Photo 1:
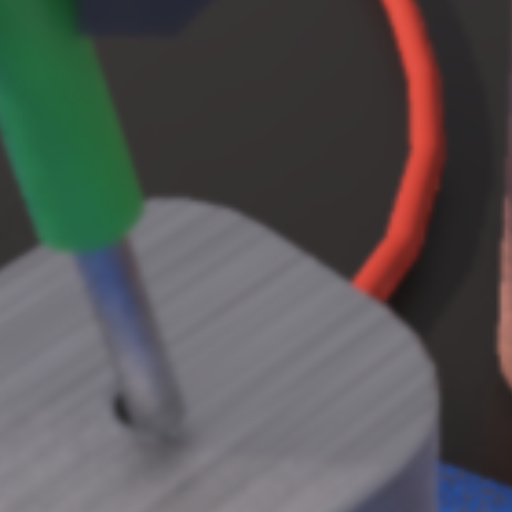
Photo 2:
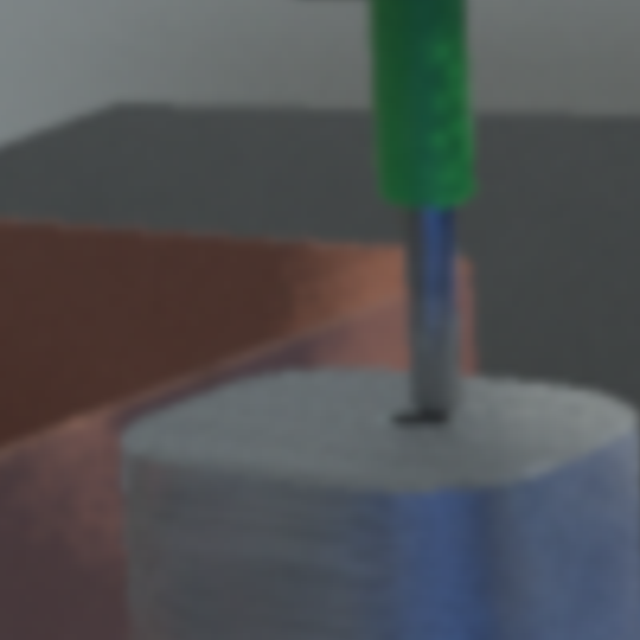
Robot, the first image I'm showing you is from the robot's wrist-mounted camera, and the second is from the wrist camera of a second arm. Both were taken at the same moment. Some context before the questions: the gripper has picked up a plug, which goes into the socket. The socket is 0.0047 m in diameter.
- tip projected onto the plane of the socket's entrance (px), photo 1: x=161, y=425

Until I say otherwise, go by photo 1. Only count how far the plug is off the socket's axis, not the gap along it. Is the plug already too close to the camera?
Yes

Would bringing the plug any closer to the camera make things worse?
Yes
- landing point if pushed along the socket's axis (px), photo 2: x=438, y=415

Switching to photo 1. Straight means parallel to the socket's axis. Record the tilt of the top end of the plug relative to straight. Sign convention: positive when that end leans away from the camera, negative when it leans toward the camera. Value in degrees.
5°

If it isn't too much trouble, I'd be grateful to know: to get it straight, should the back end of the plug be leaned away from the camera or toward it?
Toward
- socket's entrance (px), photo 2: x=420, y=420
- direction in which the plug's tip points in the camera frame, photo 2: [0.10, 0.97, 0.22]
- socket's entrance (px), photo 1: x=145, y=405
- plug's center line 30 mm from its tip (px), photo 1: x=38, y=66

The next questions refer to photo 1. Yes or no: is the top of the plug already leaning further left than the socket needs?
yes

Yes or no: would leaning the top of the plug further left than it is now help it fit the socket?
no
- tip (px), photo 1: x=161, y=419
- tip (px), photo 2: x=437, y=408
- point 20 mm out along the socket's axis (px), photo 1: x=123, y=187
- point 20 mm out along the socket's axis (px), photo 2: x=407, y=162
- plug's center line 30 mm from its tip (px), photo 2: x=418, y=41
